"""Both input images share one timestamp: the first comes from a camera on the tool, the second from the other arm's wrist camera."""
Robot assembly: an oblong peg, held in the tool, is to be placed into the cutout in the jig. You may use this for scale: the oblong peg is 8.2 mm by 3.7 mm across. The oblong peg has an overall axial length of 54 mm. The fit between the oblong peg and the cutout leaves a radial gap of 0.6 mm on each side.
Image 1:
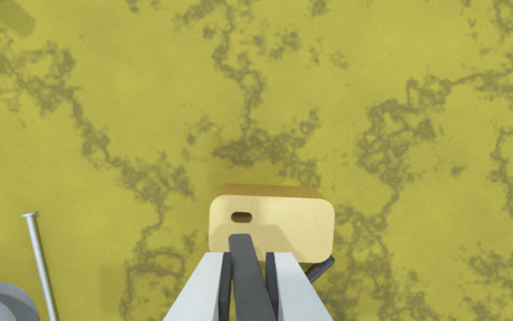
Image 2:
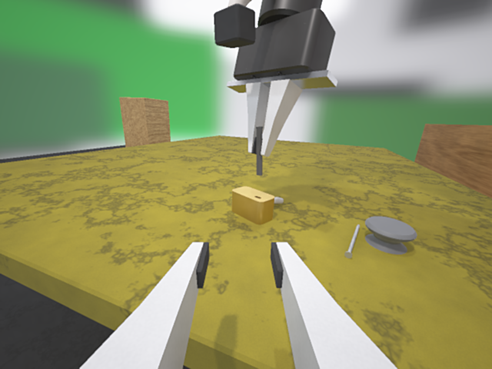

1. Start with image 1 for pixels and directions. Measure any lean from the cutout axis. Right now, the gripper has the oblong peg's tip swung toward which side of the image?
Left

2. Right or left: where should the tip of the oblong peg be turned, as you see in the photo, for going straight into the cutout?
right

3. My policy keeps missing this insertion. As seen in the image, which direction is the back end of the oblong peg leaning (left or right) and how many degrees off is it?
Right, 6 degrees
